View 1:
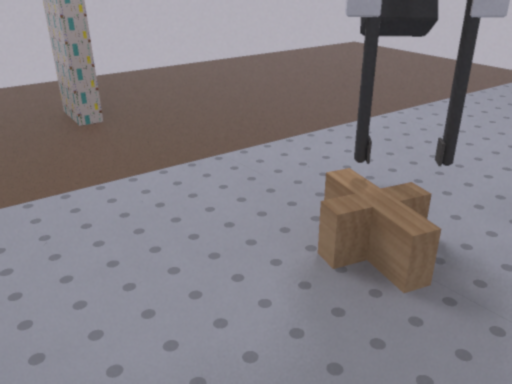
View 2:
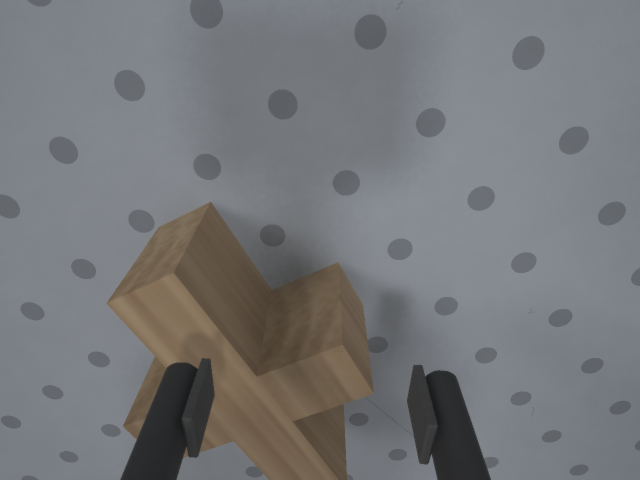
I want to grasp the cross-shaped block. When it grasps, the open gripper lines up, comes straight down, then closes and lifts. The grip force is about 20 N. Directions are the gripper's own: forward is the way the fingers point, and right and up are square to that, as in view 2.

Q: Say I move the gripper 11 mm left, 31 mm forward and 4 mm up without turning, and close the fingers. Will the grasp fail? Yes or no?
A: Yes

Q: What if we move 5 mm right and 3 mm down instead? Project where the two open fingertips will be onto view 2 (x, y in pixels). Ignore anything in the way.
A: (237, 387) and (430, 393)

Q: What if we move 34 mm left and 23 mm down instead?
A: (68, 444) and (244, 449)

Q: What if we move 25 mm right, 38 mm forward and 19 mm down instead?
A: (333, 328) and (466, 332)

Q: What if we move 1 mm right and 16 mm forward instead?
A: (231, 322) and (401, 328)
